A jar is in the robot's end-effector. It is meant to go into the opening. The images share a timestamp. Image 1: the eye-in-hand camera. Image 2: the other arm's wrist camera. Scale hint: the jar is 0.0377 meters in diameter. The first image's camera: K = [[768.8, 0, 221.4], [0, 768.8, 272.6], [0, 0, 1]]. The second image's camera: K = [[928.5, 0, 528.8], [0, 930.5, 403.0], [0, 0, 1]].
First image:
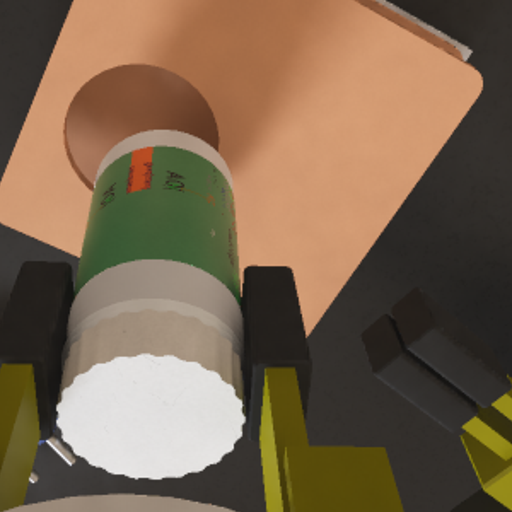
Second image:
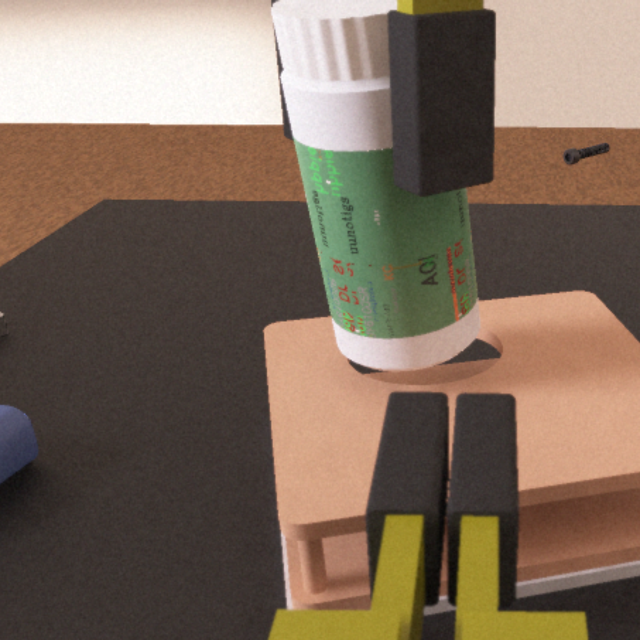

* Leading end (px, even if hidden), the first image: (164, 187)
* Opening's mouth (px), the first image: (141, 141)
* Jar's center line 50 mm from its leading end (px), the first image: (157, 306)
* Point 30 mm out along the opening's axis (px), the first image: (128, 186)
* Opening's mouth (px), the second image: (425, 349)
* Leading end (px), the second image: (410, 336)
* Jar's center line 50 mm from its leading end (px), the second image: (380, 151)
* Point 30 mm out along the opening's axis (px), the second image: (419, 246)
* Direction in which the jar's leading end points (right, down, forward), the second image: [0.06, 0.82, 0.57]
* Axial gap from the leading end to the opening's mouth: 9.4 mm
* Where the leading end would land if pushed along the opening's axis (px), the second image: (412, 368)
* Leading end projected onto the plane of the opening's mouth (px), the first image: (167, 173)
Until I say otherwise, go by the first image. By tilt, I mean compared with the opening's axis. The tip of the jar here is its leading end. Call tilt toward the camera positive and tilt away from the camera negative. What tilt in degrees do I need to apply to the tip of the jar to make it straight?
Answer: -7°
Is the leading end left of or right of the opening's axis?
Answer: Right
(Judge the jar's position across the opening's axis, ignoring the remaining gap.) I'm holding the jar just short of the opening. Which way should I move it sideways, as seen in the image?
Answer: Left.
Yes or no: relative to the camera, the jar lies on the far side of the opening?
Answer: Yes
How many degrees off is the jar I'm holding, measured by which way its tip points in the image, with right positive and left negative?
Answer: -4°
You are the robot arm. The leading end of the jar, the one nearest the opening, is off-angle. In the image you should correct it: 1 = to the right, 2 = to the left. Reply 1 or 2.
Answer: 1
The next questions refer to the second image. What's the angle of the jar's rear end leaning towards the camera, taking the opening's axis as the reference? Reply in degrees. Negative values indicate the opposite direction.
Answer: 6
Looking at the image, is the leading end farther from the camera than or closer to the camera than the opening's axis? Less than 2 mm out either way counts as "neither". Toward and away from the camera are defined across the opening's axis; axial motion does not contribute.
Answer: Closer
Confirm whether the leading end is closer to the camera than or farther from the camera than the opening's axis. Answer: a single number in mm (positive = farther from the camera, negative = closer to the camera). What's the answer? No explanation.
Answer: -11.3
